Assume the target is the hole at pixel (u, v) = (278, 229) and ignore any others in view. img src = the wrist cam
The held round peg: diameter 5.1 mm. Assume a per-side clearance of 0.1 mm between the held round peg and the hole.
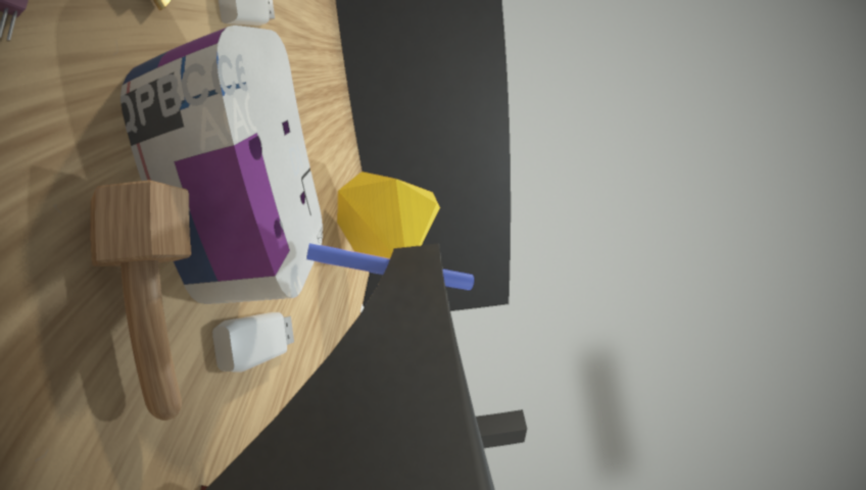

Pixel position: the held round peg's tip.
(307,251)
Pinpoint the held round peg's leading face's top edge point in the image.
(309,242)
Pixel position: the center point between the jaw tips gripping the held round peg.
(420,270)
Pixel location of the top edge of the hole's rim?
(277,219)
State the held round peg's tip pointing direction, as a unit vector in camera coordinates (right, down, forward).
[-0.94, -0.20, -0.28]
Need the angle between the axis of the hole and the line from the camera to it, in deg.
65°
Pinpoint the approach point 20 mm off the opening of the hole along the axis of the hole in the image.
(347,219)
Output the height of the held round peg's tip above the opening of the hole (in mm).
3.8 mm
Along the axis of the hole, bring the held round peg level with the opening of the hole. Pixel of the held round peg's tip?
(296,252)
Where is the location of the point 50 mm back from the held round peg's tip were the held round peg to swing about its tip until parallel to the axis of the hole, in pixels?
(476,232)
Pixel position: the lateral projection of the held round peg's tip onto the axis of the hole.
(291,227)
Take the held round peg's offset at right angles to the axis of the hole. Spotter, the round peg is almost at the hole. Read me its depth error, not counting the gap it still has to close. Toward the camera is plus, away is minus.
-10.5 mm
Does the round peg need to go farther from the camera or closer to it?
Closer to the camera, by 10.5 mm.
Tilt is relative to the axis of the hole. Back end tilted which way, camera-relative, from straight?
Away from the camera.
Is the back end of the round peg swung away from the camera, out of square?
Yes
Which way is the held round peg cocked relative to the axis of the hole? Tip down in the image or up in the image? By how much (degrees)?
up, 19°
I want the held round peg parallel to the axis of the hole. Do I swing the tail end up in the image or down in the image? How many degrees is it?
up, 19°
